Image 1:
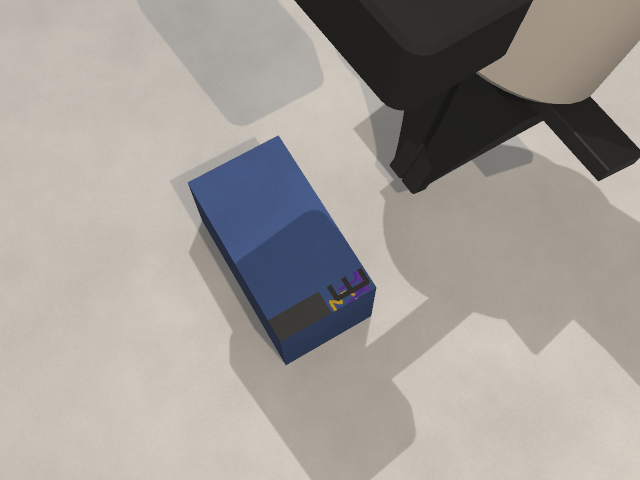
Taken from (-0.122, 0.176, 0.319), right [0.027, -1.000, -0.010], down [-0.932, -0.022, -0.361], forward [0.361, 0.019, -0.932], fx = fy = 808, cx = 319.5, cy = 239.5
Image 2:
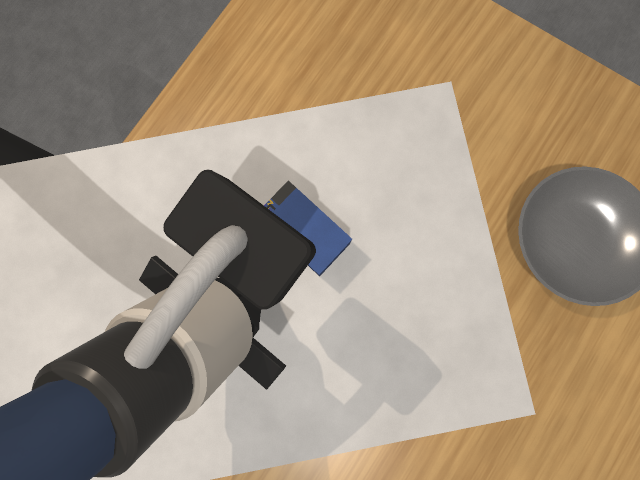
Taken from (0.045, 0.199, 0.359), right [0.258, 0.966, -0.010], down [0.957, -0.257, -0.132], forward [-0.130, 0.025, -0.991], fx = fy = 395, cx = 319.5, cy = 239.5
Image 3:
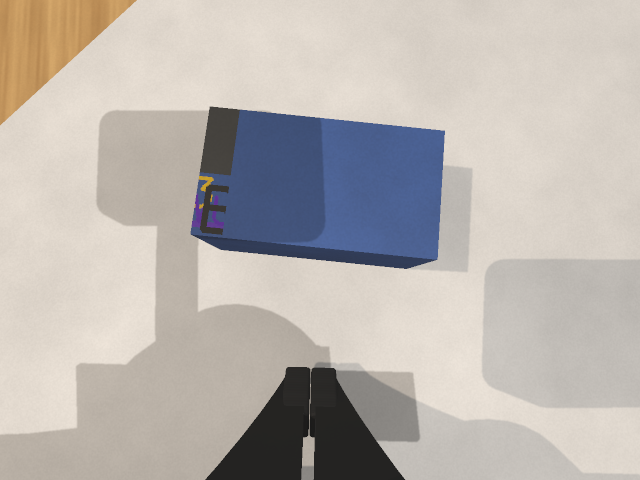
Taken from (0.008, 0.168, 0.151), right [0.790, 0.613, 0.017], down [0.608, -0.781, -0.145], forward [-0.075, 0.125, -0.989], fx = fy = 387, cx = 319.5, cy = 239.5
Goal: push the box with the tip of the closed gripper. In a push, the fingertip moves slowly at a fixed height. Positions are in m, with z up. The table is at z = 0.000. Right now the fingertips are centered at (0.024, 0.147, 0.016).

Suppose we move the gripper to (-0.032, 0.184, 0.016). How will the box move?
It slides, and turns clockwise by about 30° (seen from above).
